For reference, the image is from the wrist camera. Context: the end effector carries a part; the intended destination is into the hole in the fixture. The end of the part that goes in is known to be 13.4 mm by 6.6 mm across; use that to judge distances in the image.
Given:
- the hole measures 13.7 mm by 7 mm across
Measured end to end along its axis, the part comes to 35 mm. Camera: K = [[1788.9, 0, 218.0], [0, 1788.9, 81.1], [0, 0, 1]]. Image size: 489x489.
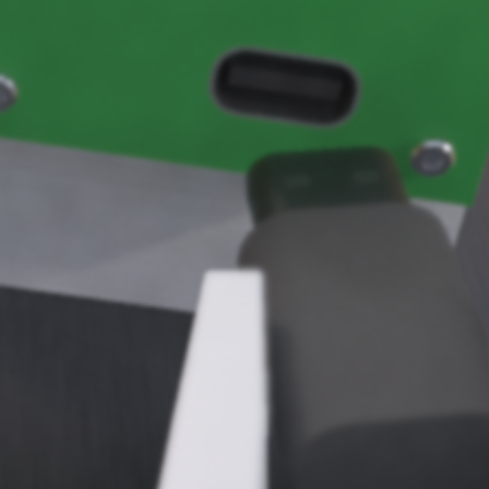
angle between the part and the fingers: 7.2°
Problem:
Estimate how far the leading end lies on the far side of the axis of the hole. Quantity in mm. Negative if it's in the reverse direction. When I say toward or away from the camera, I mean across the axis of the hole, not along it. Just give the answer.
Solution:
-1
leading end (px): (320, 178)
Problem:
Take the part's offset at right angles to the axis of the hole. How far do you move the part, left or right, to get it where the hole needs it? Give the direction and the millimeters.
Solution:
3 mm left
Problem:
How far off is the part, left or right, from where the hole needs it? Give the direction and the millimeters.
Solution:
3 mm right
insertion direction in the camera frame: [0.00, -0.52, 0.86]
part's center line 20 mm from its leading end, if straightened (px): (334, 322)
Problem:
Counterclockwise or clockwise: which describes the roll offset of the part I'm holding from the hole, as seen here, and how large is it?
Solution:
Counterclockwise, 10.1°.
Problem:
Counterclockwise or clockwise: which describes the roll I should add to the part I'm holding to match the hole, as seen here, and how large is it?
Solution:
Clockwise, 10.1°.
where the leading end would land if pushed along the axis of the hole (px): (311, 80)
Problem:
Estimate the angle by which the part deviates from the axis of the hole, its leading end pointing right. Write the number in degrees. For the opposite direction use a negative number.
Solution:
-6.9
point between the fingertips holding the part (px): (377, 343)
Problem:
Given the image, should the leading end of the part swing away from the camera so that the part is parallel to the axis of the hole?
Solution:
yes
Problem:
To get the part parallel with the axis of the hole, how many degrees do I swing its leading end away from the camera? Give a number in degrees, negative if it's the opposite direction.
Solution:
1.9
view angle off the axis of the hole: 31.4°
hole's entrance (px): (285, 87)
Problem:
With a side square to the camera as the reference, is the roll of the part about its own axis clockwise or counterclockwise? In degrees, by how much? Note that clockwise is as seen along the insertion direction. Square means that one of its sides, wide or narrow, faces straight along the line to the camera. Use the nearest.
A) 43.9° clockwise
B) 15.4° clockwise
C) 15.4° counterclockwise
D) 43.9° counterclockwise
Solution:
B
